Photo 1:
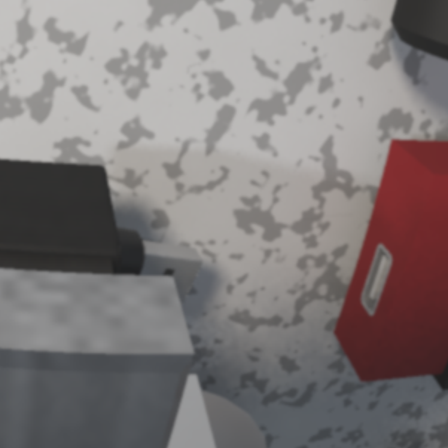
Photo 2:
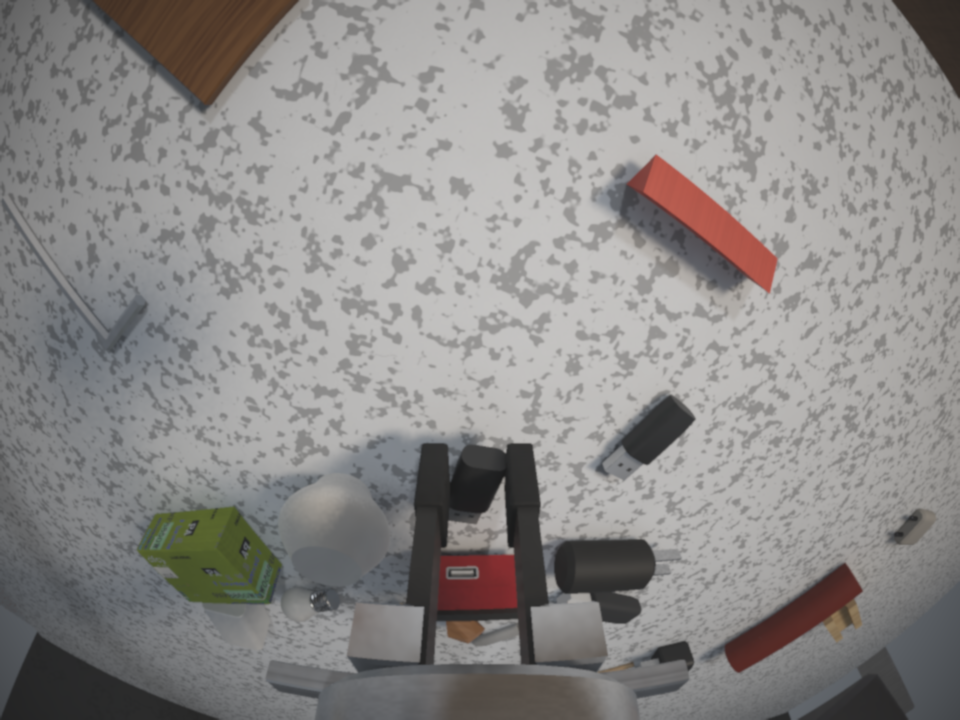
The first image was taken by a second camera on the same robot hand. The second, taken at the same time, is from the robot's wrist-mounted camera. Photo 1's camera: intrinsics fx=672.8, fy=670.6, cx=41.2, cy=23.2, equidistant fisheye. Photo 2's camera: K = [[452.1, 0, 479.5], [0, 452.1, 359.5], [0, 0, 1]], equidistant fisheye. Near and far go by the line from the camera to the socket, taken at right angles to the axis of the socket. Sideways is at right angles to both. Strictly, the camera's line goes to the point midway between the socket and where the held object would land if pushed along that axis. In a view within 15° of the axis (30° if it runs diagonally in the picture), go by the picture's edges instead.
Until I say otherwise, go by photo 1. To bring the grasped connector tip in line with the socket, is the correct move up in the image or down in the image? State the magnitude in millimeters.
0 mm

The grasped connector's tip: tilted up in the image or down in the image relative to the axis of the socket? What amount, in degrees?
Down, 4 deg

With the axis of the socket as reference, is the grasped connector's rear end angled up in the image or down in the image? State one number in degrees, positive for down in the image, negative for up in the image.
-4

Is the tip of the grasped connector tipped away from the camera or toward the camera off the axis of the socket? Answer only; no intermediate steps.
Away

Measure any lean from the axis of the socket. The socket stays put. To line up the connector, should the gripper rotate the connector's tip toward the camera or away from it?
Rotate the tip 15° toward the camera.

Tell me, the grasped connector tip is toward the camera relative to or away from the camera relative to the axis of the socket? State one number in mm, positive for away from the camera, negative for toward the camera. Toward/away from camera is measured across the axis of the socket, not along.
0

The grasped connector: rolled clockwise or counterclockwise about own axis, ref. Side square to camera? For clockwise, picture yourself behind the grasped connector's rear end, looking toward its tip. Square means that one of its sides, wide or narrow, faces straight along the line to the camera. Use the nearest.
Clockwise

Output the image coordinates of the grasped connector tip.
[187, 280]

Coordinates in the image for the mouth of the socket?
[376, 280]

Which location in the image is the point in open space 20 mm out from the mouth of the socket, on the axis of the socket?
[284, 281]

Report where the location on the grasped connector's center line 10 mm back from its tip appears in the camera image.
[137, 274]

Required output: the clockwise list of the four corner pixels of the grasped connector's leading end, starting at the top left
[196, 247], [204, 261], [178, 313], [171, 298]

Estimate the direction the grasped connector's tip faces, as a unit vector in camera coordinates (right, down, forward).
[0.95, 0.25, 0.20]

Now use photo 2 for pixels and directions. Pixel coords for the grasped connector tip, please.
[461, 517]

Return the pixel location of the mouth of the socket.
[462, 572]

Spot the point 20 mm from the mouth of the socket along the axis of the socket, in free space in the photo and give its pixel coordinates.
[461, 546]

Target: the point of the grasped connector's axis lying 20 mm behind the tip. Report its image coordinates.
[472, 489]

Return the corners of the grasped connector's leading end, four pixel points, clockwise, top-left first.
[446, 510], [477, 514], [476, 525], [445, 520]

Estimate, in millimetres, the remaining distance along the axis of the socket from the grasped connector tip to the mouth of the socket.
39 mm

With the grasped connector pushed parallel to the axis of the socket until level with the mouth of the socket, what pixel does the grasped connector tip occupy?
[462, 573]

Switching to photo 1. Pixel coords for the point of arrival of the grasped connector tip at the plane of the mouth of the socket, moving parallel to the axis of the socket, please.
[376, 280]
